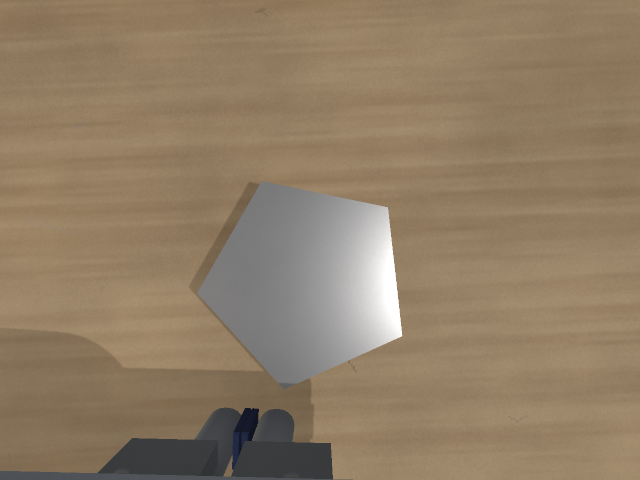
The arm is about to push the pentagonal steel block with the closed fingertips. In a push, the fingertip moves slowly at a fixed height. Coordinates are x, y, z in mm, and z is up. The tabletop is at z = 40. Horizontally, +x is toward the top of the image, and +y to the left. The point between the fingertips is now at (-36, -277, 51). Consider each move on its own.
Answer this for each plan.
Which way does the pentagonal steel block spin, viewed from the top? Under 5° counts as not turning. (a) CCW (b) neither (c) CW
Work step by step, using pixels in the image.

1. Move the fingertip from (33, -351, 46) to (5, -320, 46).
Center of mass: (307, 279)
Path: (467, 219) to (376, 302)
Looking along the push, its line passes 22 mm left of the center of mass.
Pushing on the left turns it clockwise.
Answer: c

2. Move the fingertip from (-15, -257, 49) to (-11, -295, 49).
Center of mass: (307, 279)
Path: (192, 362) to (303, 350)
Looking along the push, its line passes 23 mm right of the center of mass.
Pushing on the right turns it counterclockwise.
Answer: a

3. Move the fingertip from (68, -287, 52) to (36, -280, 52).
Center of mass: (307, 279)
Path: (279, 113) to (259, 210)
Looking along the push, its line passes 20 mm right of the center of mass.
Pushing on the right turns it counterclockwise.
Answer: a

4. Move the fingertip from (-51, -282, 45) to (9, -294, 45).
Center of mass: (307, 279)
Path: (265, 464) to (302, 288)
Looking along the push, its line passes 1 mm left of the center of mass.
That leaves almost no lever to turn it.
Answer: b

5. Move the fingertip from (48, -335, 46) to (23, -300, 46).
Center of mass: (307, 279)
Path: (420, 175) to (317, 248)
Looking along the push, its line passes 7 mm right of the center of mass.
Pushing on the right turns it counterclockwise.
Answer: a

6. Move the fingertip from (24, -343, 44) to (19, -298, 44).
Center of mass: (307, 279)
Path: (443, 246) to (314, 260)
Looking along the push, its line passes 6 mm right of the center of mass.
Pushing on the right turns it counterclockwise.
Answer: a

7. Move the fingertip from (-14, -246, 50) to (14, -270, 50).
Center of mass: (307, 279)
Path: (159, 357) to (230, 276)
Looking along the push, its line passes 20 mm left of the center of mass.
Pushing on the left turns it clockwise.
Answer: c

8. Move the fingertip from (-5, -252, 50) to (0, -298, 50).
Center of mass: (307, 279)
Path: (177, 330) to (312, 316)
Looking along the push, its line passes 12 mm right of the center of mass.
Pushing on the right turns it counterclockwise.
Answer: a
